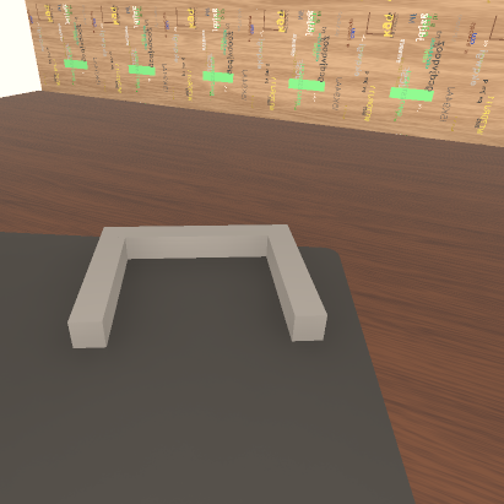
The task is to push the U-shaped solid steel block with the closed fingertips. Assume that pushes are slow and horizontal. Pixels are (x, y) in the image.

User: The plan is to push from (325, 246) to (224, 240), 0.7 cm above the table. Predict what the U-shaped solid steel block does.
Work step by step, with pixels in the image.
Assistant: In the image, it goes mostly left.
The center of mass is at (198, 264).
The push's line passes above the center of mass.
Pushing left, above the center of mass, turns it counterclockwise.
Answer: It slides, and turns counterclockwise by about 20° (seen from above).
